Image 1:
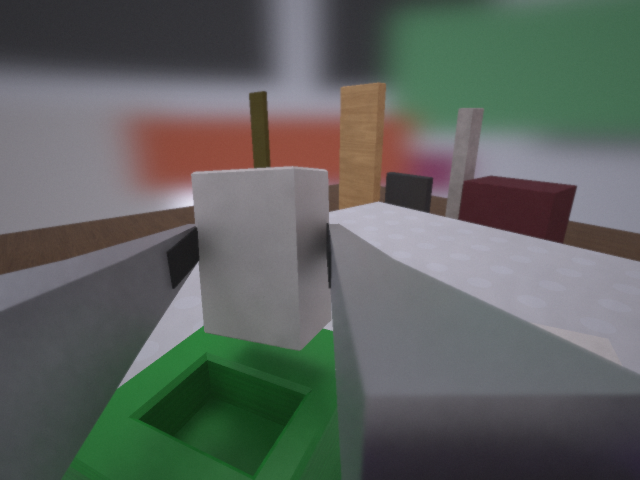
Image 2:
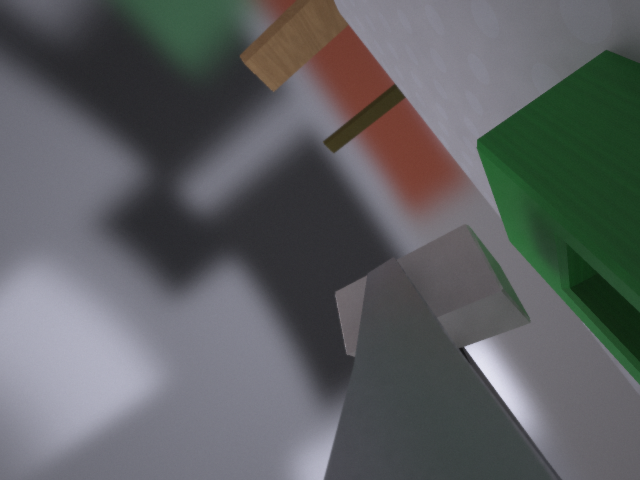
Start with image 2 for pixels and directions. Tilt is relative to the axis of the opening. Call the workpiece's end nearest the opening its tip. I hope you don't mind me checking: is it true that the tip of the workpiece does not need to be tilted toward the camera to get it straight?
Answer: Yes
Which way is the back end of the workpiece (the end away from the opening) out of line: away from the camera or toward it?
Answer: Away from the camera
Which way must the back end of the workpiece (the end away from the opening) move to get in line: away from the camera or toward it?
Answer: Toward it
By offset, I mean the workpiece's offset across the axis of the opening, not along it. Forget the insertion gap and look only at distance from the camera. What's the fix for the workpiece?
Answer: Move it toward the camera.
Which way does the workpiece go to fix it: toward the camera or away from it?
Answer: Toward the camera, 3 mm.
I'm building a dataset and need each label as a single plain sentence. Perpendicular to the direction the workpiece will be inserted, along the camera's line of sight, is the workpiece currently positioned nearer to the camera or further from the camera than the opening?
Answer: It is positioned further from the camera.
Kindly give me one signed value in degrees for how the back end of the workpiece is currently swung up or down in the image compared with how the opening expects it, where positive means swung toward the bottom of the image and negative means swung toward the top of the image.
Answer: -7°
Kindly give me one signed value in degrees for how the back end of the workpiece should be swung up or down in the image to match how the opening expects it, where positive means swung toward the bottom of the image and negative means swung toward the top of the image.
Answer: +7°
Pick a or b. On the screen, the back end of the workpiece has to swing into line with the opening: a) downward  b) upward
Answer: a
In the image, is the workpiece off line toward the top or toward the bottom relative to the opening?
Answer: Toward the top
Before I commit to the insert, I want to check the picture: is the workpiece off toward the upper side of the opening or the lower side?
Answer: It's off toward the upper side in the picture.
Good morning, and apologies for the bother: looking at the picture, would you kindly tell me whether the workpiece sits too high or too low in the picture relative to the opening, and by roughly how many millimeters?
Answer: Too high, by 24 mm
